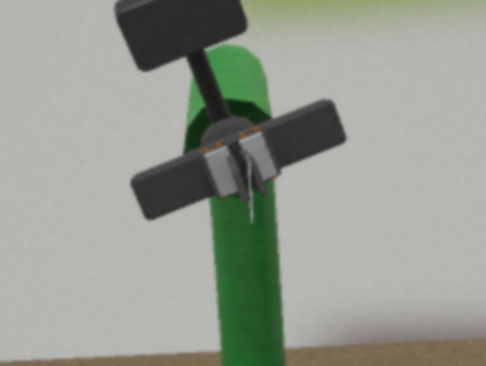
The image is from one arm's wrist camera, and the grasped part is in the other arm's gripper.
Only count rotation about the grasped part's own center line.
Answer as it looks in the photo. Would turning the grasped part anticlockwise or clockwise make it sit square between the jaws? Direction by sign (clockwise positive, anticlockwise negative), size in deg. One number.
-18.8
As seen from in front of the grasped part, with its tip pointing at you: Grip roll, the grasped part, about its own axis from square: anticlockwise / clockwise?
Clockwise
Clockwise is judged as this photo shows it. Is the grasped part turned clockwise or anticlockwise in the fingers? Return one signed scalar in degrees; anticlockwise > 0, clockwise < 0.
-18.8
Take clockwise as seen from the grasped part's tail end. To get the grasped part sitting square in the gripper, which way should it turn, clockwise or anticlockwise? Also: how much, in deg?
Clockwise, 18.8°
